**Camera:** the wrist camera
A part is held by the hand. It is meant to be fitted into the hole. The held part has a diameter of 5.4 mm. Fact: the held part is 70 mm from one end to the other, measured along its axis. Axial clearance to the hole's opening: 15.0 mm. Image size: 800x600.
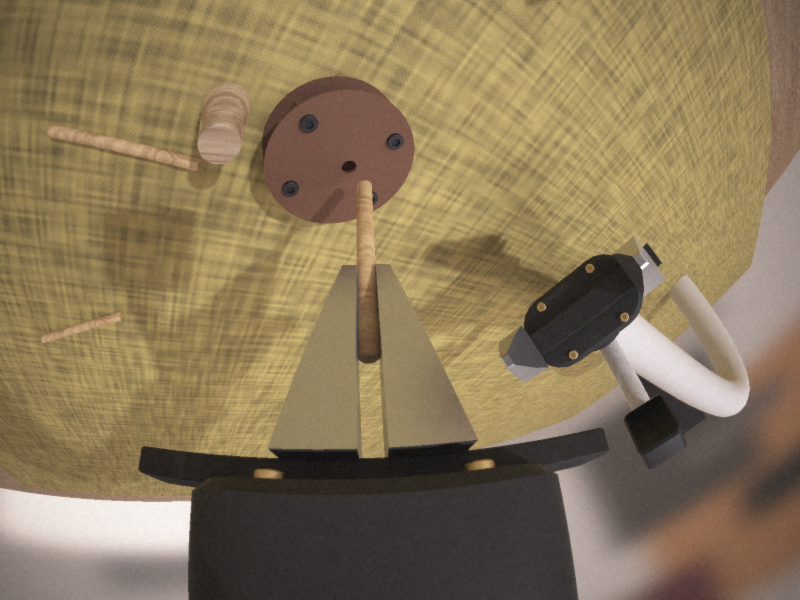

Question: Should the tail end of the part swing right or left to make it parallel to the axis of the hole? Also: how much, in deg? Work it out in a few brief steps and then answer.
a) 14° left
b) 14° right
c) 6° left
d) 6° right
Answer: Tip at [364, 185]
50 mm back along its center line: [366, 292]
If it were straight, that would be at [414, 285]
The difference has a component of 45.6 px left
At about 3.76 px/mm, that's 45.6 / 3.76 = 12.1 mm
Its tail end leans asin(12.1 / 50) = 14° that way, so its tip points right
Answer: b

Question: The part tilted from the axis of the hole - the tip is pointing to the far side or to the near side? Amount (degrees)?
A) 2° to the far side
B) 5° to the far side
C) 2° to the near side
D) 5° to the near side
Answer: B

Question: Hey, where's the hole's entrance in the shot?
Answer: [349, 167]

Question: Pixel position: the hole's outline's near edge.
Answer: [346, 161]

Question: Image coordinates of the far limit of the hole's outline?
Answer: [351, 172]

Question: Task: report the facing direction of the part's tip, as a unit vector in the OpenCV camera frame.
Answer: [-0.07, -0.79, 0.61]

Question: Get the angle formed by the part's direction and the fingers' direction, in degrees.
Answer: 0

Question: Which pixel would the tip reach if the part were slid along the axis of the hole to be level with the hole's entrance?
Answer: [354, 165]
